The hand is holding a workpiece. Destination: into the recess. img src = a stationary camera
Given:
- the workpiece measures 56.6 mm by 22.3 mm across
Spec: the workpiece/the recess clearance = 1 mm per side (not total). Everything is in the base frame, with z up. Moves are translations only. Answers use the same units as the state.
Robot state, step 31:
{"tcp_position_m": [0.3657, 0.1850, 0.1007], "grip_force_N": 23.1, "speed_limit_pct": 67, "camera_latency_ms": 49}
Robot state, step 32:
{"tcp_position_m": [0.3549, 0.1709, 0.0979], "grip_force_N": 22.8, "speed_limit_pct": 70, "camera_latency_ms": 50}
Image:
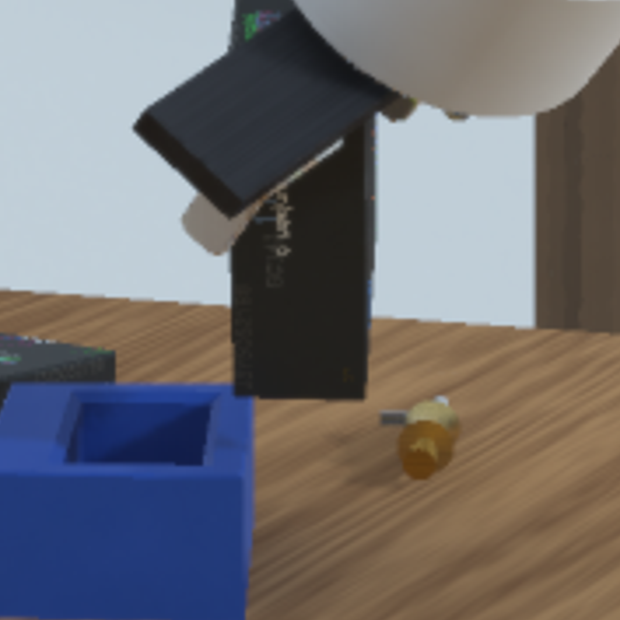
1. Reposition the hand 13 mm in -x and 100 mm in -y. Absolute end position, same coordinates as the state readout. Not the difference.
[0.3419, 0.0709, 0.0979]
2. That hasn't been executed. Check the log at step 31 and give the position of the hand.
[0.3657, 0.1850, 0.1007]
